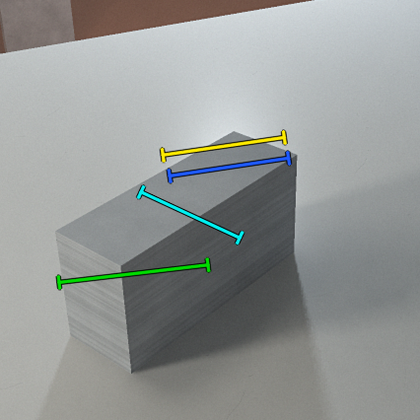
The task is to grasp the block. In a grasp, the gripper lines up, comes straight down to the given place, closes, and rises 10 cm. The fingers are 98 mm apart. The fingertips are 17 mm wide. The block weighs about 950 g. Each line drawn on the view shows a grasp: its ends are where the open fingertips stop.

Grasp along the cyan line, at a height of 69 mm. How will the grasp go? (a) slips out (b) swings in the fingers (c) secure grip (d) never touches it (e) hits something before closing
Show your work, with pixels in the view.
Open fingertips: (141, 192) and (239, 237)
Way in: clear.
The fingers overlap it by 22 mm from their tips.
Width at the pads: 62 mm
Once gripped, the pads press on it head-on.
Weight: about 950 g
Center of mass: (186, 242), 4 mm horizontally from the middle of where it's gripped
The pads can hold that.
Answer: c
